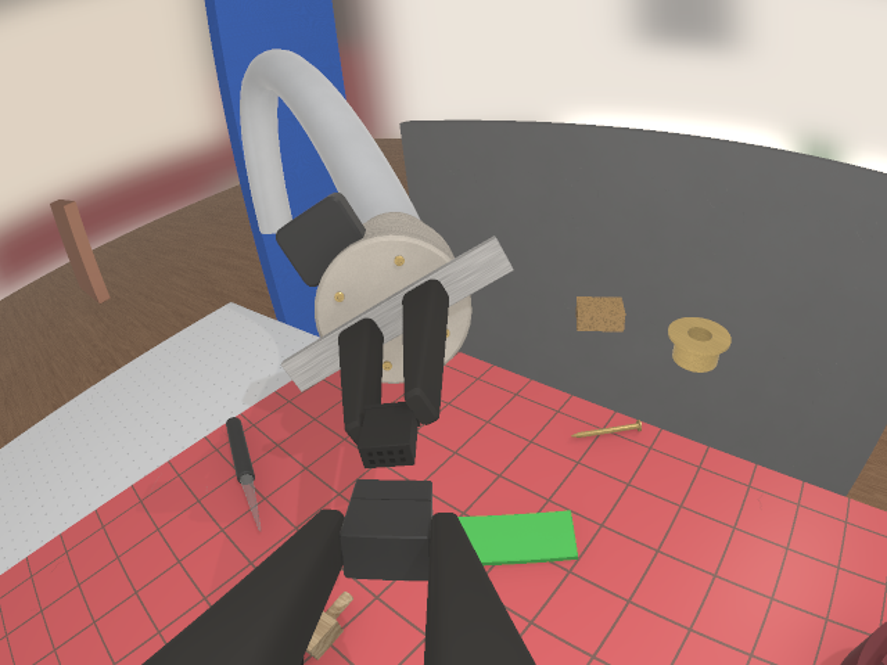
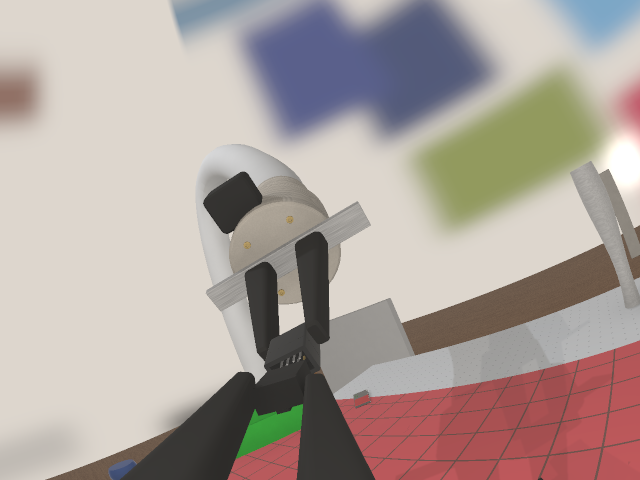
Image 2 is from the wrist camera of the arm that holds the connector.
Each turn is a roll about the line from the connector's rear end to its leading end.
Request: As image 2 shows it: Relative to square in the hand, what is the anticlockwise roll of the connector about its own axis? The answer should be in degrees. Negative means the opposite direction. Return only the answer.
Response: 21.4

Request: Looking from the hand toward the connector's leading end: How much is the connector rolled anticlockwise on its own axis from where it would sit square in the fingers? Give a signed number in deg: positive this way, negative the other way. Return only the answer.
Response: 21.4

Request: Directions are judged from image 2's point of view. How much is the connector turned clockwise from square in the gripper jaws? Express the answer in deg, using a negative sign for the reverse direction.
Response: -21.4

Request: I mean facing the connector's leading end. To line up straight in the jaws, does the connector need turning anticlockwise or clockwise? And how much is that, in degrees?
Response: anticlockwise, 21.4 degrees
